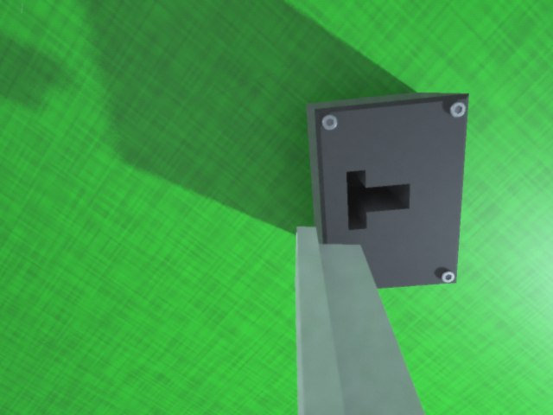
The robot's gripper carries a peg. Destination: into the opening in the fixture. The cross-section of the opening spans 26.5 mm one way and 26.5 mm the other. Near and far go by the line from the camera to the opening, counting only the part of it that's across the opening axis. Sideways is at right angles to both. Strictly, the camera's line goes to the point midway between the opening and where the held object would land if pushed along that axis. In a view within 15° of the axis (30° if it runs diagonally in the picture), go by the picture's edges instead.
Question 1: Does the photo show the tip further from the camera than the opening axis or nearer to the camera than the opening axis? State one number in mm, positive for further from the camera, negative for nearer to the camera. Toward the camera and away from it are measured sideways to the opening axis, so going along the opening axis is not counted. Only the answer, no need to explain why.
8
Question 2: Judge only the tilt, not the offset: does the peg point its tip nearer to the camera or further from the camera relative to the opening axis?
nearer
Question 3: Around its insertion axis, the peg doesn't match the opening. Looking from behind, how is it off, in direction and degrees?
Clockwise by 6°
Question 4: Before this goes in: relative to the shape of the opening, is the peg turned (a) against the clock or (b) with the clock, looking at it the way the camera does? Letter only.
b
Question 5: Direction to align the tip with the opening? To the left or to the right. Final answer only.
right
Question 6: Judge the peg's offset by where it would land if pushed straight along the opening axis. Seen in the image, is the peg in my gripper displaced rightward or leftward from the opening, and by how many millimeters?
Leftward, 29 mm
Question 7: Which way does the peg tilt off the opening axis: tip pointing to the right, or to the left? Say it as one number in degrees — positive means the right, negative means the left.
3
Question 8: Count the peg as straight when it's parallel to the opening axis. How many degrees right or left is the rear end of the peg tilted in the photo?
3° left.
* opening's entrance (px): x=378, y=199
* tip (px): x=327, y=254
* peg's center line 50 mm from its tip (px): x=343, y=341
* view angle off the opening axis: 22 degrees
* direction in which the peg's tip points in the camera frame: [0.04, -0.38, 0.92]
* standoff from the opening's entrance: 11 mm
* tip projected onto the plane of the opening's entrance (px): x=324, y=242
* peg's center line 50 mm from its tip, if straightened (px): x=347, y=331
